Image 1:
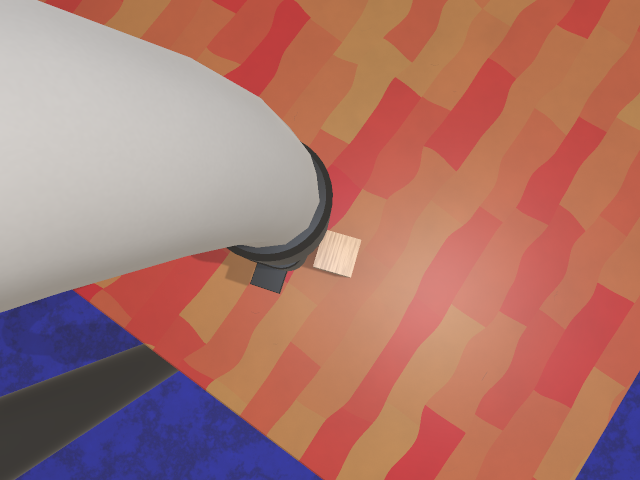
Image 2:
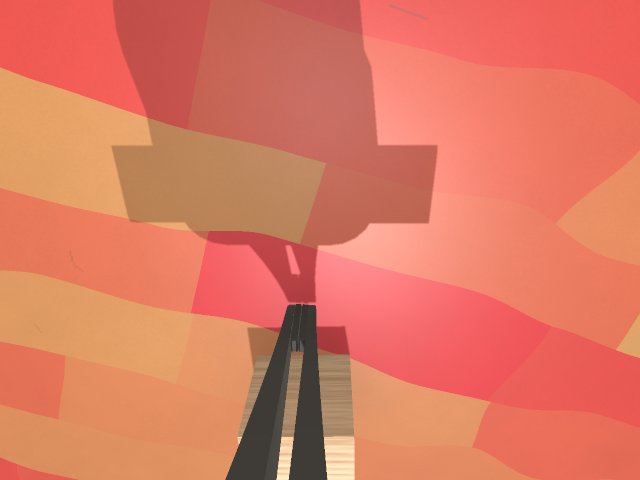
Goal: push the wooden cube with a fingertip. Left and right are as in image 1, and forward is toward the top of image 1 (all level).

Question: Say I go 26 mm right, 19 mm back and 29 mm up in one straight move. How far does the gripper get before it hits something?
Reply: About 31 mm
